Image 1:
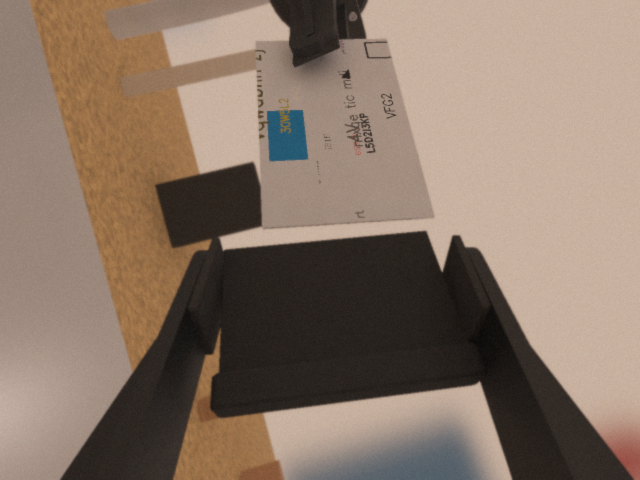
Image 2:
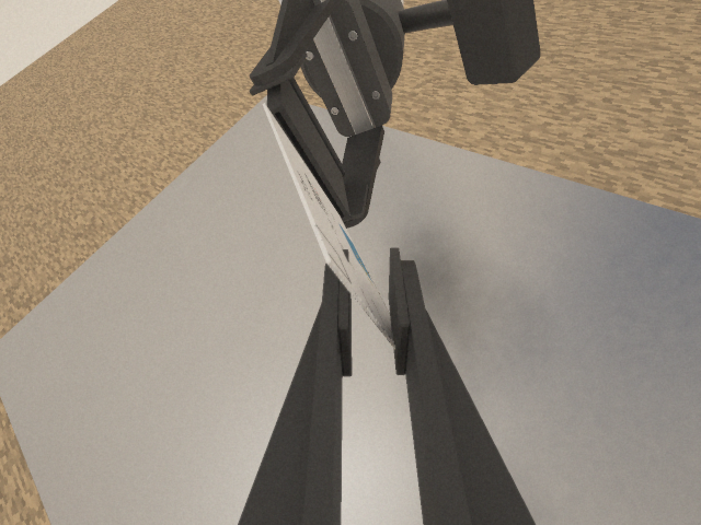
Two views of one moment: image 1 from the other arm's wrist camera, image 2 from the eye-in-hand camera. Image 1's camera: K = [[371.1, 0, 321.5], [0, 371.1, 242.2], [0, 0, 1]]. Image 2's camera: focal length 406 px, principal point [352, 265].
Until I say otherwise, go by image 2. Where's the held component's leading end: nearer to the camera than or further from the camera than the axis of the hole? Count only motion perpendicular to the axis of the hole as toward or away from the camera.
nearer
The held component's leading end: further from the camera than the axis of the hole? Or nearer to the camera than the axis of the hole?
nearer
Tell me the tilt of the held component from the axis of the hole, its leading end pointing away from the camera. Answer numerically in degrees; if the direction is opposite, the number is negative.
5
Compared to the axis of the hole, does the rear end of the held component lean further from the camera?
no
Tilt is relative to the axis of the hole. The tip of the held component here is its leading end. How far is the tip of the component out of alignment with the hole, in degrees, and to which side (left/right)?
10 degrees, left
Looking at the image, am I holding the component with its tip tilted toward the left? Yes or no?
Yes
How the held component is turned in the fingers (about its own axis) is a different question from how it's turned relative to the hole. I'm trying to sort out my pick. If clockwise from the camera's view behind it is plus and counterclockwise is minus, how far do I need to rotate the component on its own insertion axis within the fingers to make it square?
25°
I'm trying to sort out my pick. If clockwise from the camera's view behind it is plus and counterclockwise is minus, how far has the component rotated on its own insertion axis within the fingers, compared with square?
-25°
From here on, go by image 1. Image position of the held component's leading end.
[350, 223]
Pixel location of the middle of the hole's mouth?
[327, 245]
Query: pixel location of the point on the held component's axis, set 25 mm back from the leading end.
[340, 158]
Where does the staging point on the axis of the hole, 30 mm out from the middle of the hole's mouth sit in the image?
[315, 175]
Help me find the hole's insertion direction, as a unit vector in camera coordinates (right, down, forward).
[0.12, 0.79, -0.60]
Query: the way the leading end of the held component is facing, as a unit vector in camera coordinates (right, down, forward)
[0.10, 0.89, -0.43]
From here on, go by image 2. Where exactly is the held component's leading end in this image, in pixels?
[305, 165]
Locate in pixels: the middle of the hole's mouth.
[313, 171]
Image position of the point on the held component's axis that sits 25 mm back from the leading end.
[321, 198]
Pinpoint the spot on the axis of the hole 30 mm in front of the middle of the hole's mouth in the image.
[319, 219]
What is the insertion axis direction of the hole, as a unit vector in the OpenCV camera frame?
[-0.13, -0.71, 0.69]
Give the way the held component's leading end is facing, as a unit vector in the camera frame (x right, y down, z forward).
[-0.29, -0.62, 0.73]
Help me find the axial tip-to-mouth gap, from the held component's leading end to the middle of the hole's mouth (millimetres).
7
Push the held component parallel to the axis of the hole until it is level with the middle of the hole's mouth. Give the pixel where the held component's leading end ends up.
[304, 155]
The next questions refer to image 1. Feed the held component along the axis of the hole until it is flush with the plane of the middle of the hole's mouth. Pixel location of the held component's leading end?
[354, 242]
